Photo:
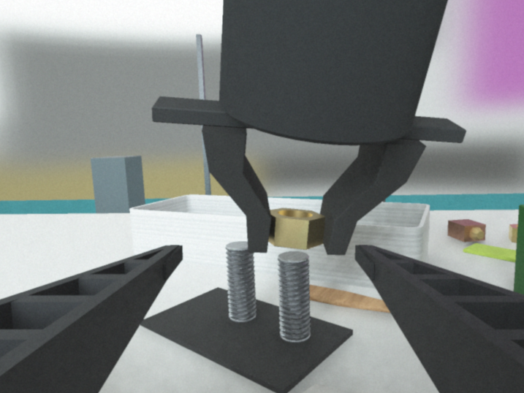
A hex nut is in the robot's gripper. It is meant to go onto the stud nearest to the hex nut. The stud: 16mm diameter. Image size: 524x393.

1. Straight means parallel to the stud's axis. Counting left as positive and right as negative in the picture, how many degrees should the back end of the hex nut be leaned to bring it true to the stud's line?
6°

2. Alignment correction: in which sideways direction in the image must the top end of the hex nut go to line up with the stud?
Left
